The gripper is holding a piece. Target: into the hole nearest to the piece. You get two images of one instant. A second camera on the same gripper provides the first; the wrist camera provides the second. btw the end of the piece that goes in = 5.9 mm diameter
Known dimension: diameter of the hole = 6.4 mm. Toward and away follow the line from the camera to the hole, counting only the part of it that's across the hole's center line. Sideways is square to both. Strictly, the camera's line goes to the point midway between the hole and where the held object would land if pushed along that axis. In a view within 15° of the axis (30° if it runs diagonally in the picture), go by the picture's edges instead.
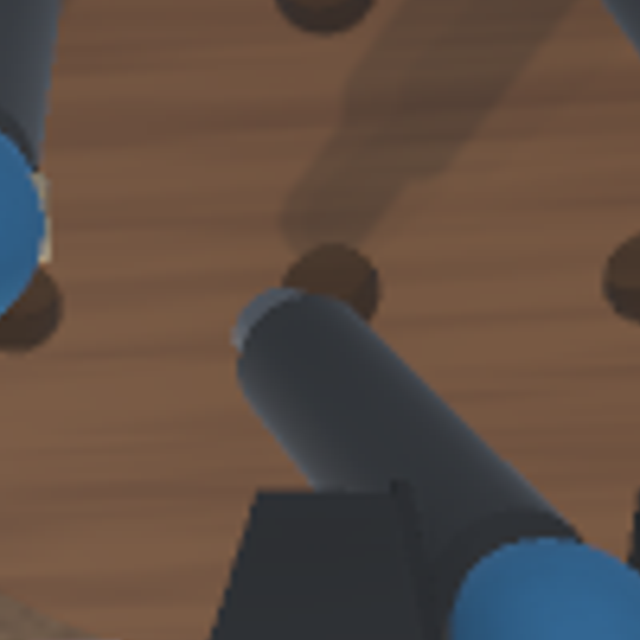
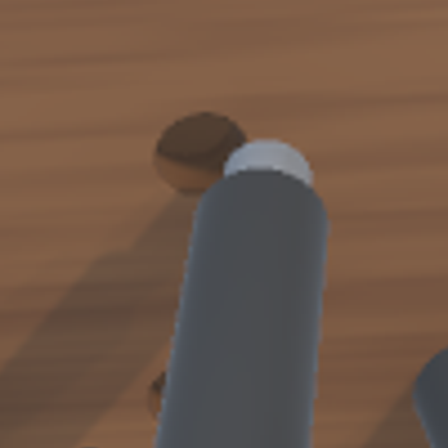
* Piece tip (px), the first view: (277, 330)
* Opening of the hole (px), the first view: (331, 292)
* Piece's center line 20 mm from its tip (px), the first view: (374, 439)
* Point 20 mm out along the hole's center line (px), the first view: (356, 417)
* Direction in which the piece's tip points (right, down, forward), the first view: [-0.20, -0.32, 0.93]
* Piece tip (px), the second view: (267, 175)
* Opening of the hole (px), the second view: (201, 156)
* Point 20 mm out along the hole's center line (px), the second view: (246, 302)
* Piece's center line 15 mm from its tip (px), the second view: (251, 296)
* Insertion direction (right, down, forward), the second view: [0.01, -0.53, 0.85]
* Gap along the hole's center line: 5 mm
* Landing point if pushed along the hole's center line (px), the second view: (256, 145)
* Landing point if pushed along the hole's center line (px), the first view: (273, 304)
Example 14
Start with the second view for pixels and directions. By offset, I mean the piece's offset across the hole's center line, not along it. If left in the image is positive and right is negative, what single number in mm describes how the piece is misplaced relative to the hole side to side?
-4 mm
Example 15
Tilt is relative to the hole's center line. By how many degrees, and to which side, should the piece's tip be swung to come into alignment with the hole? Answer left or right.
13 degrees, left
